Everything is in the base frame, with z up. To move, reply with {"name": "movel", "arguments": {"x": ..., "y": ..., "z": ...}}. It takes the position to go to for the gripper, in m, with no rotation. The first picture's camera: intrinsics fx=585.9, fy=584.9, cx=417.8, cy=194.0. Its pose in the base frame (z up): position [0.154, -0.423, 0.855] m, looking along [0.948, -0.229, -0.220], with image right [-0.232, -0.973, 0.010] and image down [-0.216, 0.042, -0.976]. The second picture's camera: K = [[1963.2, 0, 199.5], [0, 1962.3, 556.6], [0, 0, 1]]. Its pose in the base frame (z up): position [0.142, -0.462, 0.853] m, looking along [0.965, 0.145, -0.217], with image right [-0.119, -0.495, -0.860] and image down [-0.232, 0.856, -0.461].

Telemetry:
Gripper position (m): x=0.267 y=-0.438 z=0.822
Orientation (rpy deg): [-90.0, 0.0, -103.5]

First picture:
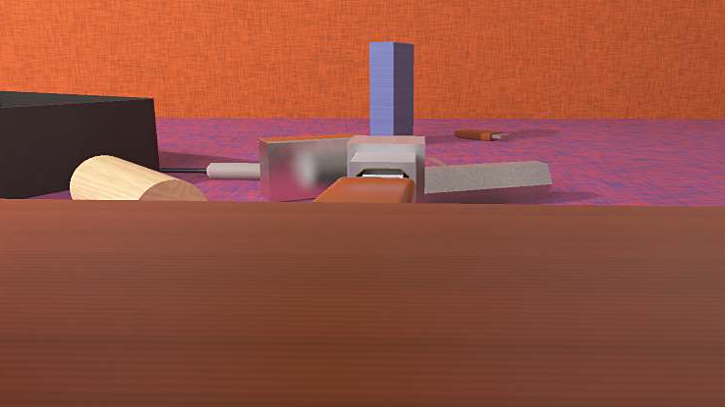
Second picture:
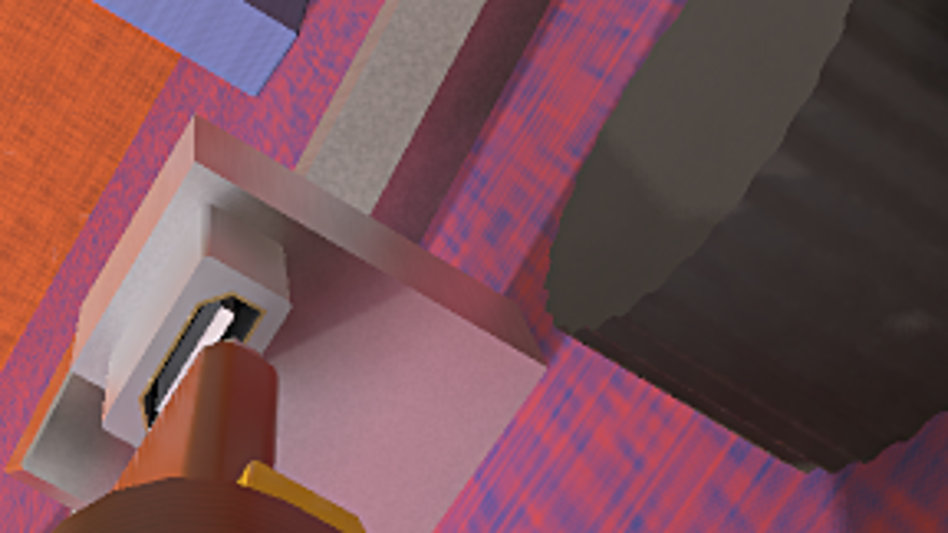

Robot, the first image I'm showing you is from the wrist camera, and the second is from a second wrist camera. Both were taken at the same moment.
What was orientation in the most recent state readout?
[-90.0, 0.0, -103.5]
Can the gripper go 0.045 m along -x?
{"name": "movel", "arguments": {"x": 0.222, "y": -0.438, "z": 0.822}}
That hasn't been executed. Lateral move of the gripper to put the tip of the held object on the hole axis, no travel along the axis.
{"name": "movel", "arguments": {"x": 0.267, "y": -0.438, "z": 0.822}}
